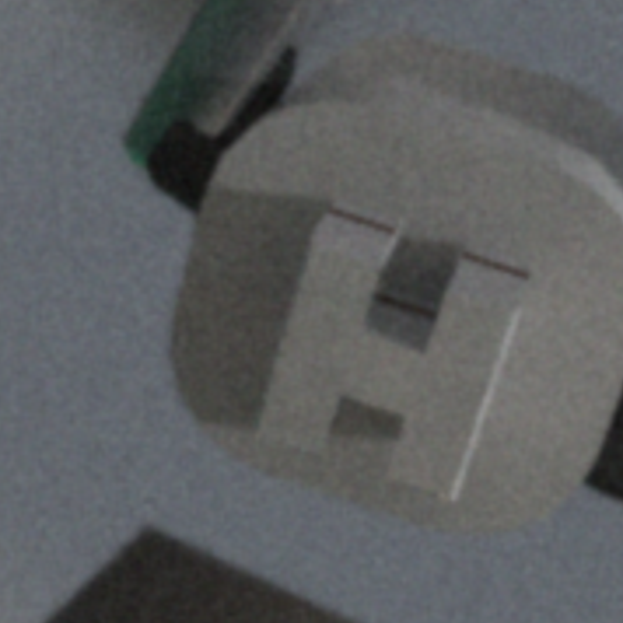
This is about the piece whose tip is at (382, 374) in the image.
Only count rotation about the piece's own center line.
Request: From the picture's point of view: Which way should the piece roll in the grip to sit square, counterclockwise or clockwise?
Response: clockwise

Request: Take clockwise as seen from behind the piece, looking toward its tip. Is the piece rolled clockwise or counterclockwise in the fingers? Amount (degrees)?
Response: 17° clockwise

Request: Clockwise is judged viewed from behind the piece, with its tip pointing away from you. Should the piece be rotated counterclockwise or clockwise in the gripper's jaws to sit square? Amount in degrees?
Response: 17° counterclockwise
